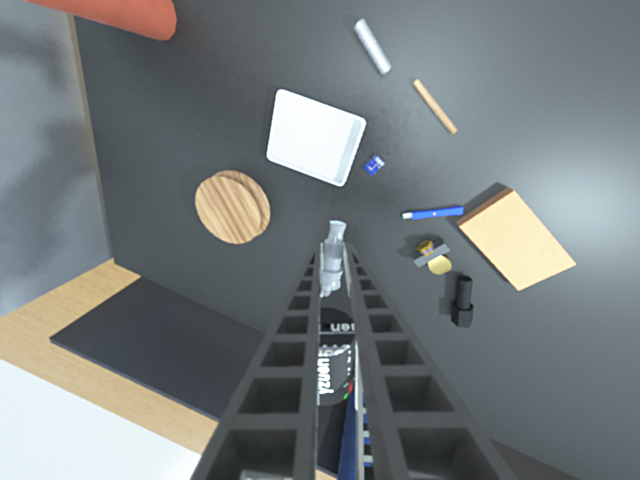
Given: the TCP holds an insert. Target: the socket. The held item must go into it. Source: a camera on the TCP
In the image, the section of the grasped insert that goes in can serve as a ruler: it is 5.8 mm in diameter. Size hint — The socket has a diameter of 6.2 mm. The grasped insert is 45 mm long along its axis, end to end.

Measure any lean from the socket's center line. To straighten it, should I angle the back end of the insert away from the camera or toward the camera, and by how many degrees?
Toward the camera, 6 degrees
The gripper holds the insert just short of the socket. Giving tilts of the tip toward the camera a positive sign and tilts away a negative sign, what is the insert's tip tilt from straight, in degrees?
+6°
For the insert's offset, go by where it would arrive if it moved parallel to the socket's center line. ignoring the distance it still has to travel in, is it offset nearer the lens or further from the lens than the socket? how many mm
nearer the lens, 2.3 mm
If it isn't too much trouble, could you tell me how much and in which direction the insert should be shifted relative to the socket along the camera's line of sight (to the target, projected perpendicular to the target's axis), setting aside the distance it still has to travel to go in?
2.3 mm away from the camera
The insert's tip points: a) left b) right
a
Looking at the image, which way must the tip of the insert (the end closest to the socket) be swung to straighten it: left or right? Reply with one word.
right
